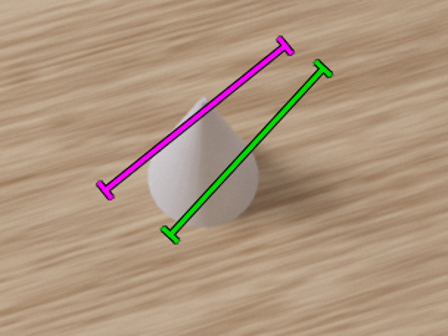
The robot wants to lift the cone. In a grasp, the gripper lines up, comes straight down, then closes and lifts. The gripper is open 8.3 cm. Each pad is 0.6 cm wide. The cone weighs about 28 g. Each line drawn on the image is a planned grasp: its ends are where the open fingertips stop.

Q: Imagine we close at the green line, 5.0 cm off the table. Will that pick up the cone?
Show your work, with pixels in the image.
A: Open fingertips: [170, 234] and [323, 68]
Way in: clear.
Between the pads: nothing. They close 1.1 cm to the side of it.
Answer: No
